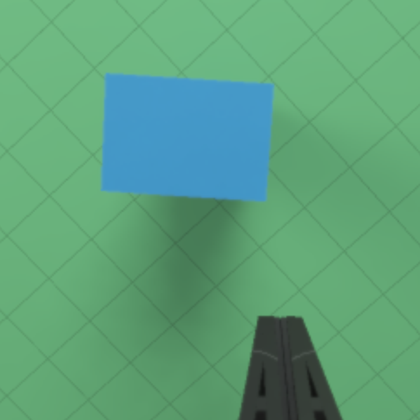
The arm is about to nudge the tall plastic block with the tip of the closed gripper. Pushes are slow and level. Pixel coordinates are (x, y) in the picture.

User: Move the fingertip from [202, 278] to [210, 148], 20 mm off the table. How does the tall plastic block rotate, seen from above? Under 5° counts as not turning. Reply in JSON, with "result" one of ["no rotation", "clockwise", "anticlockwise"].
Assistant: {"result": "no rotation"}
